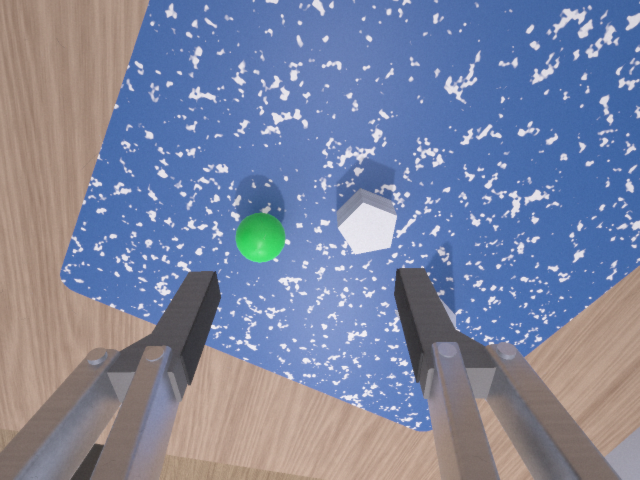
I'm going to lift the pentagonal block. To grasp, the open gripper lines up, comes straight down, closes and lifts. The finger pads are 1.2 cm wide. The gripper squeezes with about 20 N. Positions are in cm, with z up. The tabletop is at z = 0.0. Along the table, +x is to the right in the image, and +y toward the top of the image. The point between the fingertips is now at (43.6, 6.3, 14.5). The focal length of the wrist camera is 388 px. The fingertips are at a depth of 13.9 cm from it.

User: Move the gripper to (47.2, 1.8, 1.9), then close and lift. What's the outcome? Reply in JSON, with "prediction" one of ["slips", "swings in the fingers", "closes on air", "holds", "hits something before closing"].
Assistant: {"prediction": "holds"}

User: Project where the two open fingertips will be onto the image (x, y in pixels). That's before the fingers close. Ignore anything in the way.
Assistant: (319, 226) and (410, 224)

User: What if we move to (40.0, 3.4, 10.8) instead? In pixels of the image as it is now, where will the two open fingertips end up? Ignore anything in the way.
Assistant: (168, 285) and (299, 283)

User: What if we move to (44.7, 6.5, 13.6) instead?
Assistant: (251, 265) and (419, 262)

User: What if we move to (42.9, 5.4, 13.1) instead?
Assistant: (211, 281) and (369, 279)

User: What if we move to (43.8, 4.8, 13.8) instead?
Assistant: (231, 304) and (392, 302)

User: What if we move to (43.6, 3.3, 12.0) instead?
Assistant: (240, 305) and (379, 303)

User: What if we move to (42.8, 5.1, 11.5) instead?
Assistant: (219, 266) and (363, 264)

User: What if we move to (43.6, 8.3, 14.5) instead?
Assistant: (211, 236) and (401, 233)

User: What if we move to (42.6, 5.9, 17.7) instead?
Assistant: (158, 363) and (375, 360)
